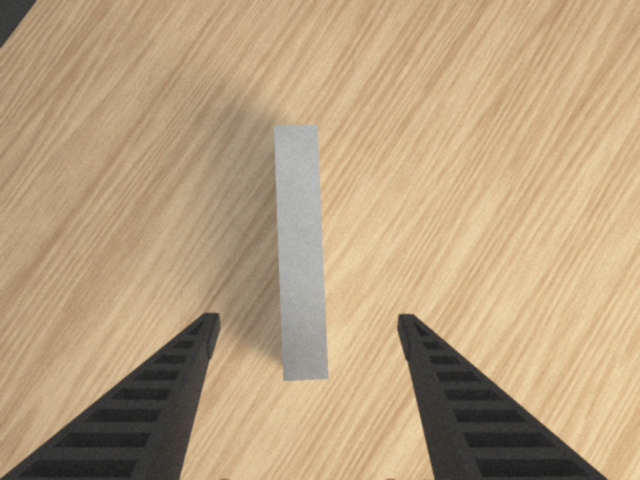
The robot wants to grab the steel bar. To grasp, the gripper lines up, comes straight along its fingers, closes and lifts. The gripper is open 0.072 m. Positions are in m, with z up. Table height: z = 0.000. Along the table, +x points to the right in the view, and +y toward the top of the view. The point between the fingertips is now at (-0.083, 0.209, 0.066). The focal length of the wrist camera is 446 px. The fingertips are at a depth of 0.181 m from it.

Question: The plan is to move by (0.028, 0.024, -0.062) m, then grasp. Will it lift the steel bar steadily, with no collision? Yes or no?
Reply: No

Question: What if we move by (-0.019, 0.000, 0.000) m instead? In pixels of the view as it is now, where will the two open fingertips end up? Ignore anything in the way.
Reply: (172, 320) and (350, 321)

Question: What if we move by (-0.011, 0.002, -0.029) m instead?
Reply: (209, 309) and (361, 310)

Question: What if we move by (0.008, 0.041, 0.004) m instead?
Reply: (239, 218) and (417, 220)
